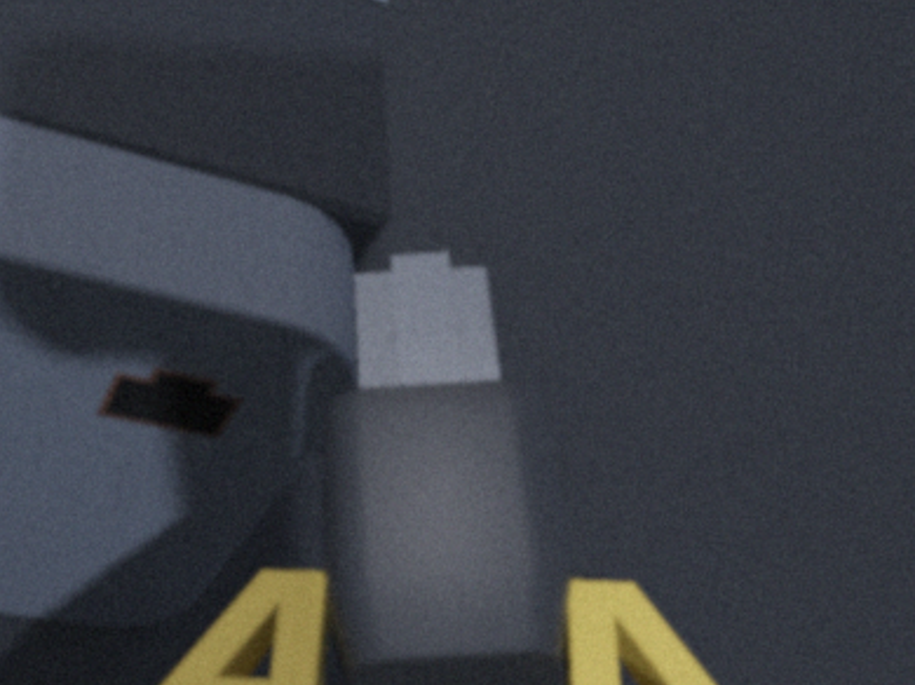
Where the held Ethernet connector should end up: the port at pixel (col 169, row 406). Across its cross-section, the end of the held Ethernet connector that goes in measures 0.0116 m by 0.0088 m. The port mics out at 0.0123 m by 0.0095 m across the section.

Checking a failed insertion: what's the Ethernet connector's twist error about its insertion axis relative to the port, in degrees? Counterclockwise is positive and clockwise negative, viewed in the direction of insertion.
27°
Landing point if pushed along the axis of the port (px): (418, 275)
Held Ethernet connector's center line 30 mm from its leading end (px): (446, 596)
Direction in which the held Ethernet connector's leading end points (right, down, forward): [-0.04, -0.79, 0.61]
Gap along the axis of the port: 2.0 mm

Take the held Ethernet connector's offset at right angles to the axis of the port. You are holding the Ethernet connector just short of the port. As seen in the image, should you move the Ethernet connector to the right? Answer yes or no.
No

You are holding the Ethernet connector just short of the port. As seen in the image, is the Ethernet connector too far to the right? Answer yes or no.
Yes
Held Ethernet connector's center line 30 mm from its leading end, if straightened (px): (443, 601)
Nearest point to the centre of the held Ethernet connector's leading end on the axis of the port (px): (168, 423)

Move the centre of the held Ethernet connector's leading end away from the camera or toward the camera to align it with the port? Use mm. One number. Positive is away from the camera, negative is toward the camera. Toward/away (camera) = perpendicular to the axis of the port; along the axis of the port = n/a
+22.5
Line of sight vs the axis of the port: 57°

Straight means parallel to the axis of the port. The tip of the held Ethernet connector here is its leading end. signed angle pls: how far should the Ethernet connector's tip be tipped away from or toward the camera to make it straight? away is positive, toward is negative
-2°
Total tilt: 2°
